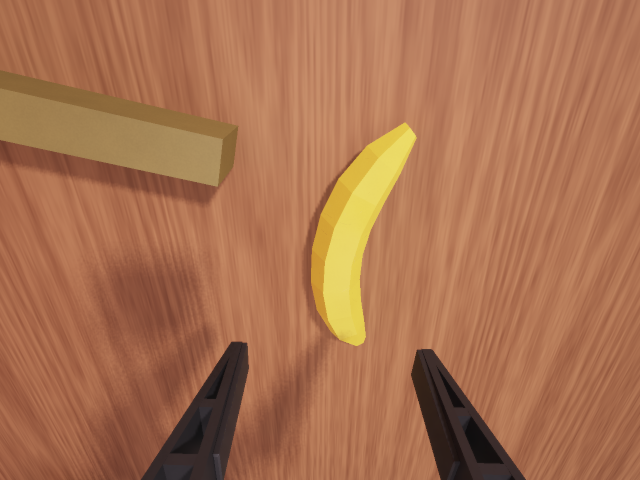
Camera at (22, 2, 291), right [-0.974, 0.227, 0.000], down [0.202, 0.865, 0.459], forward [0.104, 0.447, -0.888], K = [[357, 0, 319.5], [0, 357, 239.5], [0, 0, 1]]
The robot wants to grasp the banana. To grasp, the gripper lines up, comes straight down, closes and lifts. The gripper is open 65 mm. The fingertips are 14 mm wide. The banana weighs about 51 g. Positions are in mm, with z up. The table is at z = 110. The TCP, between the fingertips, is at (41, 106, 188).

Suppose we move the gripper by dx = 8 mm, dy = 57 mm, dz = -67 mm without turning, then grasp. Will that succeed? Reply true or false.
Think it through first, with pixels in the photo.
Open fingertips: (283, 343) and (386, 347)
Their height above the table: 11 mm
Way in: clear.
The fingers overlap it by 4 mm from their tips.
They meet a corner or a slope.
That's too steep for friction to hold.
Answer: false

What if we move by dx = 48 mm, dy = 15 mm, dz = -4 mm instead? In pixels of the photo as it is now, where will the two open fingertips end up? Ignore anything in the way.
(154, 392) and (304, 397)

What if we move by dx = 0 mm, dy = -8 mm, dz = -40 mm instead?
(257, 281) and (392, 287)

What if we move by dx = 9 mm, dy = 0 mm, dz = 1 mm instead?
(226, 360) and (392, 367)

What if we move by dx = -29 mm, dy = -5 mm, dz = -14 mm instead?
(318, 309) and (474, 316)
